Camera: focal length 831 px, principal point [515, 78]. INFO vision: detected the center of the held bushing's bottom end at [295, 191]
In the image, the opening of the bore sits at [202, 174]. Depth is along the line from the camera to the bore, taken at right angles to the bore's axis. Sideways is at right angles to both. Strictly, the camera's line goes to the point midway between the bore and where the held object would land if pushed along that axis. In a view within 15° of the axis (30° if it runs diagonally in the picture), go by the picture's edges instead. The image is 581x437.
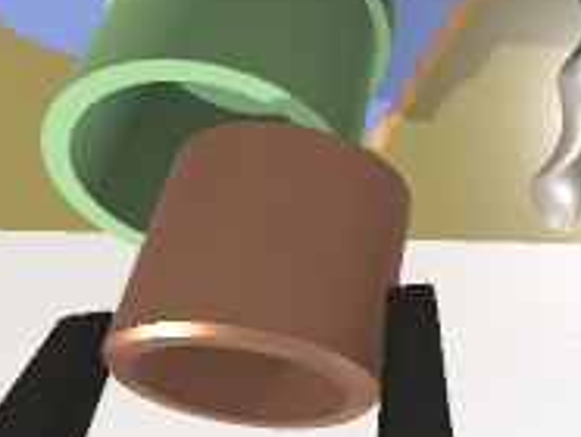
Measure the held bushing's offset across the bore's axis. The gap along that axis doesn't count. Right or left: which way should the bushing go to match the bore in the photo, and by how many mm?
Left, 11 mm
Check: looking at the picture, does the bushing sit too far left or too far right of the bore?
Too far right
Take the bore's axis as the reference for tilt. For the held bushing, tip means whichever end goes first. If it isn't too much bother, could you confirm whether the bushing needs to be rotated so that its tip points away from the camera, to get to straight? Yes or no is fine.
Yes
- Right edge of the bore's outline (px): [326, 203]
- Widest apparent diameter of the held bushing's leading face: 240 px
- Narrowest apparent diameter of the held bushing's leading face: 118 px
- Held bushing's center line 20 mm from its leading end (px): [251, 351]
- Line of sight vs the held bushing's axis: 60 degrees
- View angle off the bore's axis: 50 degrees
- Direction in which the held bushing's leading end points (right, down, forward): [0.06, -0.77, 0.64]
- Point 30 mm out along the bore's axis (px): [121, 406]
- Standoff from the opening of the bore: 3 mm
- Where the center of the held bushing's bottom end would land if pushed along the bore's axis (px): [299, 174]
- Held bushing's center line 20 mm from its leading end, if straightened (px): [261, 337]
